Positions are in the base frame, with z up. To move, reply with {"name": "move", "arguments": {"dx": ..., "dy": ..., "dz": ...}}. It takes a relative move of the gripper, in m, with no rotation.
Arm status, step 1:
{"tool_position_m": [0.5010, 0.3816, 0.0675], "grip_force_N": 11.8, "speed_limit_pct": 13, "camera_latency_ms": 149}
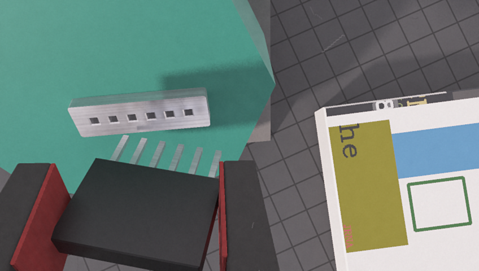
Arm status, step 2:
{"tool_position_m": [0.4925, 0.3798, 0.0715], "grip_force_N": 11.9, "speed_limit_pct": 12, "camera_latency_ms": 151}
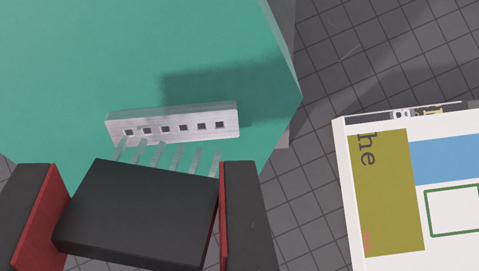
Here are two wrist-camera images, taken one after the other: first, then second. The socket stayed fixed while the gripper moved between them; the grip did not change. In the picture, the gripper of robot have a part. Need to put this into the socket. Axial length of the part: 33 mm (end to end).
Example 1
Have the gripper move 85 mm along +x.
{"name": "move", "arguments": {"dx": 0.0850, "dy": 0.0000, "dz": 0.0000}}
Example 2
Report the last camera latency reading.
151 ms
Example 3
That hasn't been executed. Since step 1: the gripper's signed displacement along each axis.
[-0.0085, -0.0018, 0.0040]
